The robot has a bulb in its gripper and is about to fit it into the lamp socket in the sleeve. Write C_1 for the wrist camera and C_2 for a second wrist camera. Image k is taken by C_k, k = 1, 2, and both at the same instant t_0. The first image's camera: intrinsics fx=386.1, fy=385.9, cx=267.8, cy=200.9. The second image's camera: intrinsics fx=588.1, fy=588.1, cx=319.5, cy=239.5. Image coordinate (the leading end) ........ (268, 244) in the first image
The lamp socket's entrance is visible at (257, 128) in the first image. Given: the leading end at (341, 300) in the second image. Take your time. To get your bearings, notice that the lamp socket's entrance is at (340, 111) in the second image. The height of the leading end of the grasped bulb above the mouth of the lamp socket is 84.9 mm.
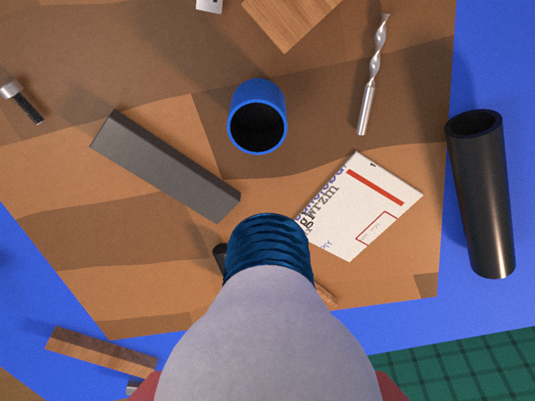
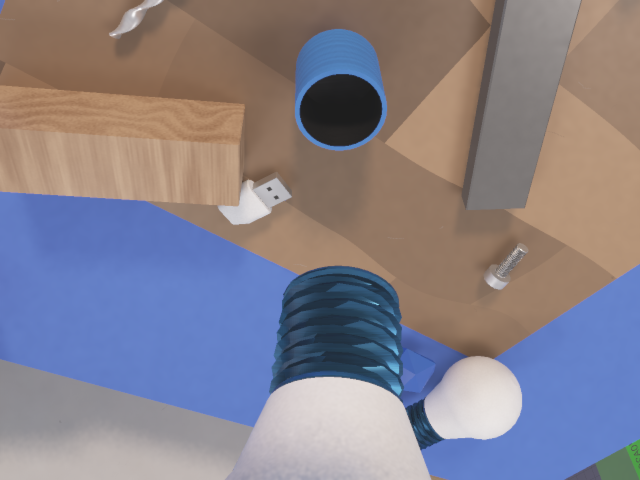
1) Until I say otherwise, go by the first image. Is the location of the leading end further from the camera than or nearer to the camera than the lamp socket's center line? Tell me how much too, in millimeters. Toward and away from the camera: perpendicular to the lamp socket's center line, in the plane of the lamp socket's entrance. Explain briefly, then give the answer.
The first image: leading end at (268, 244), lamp socket at (257, 128)
The second image: leading end at (341, 300), lamp socket at (340, 111)
Let g be the gap along the axis, d the offset away from the first image's camera, and s the offset to the right in the first image
s ≈ 5.5 mm
In the first image it looks 36.3 mm out along the axis: 0.43 g + 0.9 d - 0.03 s = 36.3
In the second image it looks 39.8 mm out along the axis: 0.51 g - 0.48 d - 0.71 s = 39.8
Solving: g = 85.4 mm, d = -0.3 mm
Final answer: Nearer, 0.3 mm
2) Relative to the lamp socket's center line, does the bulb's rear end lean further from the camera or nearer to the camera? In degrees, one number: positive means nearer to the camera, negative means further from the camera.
7
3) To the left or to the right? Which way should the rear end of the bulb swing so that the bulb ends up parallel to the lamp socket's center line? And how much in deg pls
0°
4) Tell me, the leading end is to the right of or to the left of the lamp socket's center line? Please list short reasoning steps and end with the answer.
Leading end at (268, 244), lamp socket at (257, 128)
Gap along the axis ≈ 84.9 mm
Pushed straight in, it lands at (268, 127)
Its miss has a component of 11.1 px to the right
Scale that way ≈ 2.01 px/mm
Offset = 11.1 / 2.01 = 5.5 mm
Final answer: Right
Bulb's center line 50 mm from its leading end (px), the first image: (268, 388)
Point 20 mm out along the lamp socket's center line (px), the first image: (256, 147)
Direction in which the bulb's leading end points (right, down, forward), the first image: [0.00, -0.50, 0.87]
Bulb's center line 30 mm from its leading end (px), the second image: (334, 433)
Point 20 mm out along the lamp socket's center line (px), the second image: (343, 146)
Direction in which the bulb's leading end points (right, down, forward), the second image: [0.07, -0.73, 0.68]
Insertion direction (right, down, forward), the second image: [-0.02, -0.68, 0.73]
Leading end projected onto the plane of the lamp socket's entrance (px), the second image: (329, 101)
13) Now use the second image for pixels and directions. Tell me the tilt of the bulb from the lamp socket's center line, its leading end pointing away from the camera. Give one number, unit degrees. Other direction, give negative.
-4
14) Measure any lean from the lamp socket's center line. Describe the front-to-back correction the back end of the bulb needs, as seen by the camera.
Leaning toward the camera
